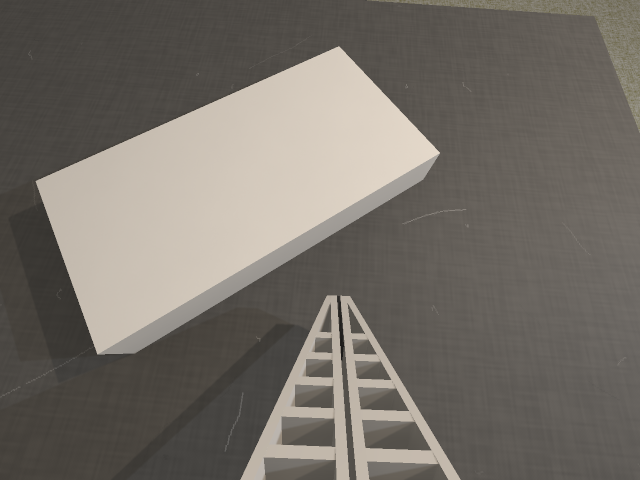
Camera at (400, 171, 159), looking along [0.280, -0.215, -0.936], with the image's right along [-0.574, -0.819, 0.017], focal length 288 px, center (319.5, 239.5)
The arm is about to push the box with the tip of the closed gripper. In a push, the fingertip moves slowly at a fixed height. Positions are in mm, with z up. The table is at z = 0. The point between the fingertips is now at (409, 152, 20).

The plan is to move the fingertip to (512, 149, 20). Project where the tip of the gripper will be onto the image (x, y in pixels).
(235, 155)

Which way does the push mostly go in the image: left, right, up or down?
up

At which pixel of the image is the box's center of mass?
(250, 180)

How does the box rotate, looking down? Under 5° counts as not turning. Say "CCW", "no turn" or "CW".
no turn
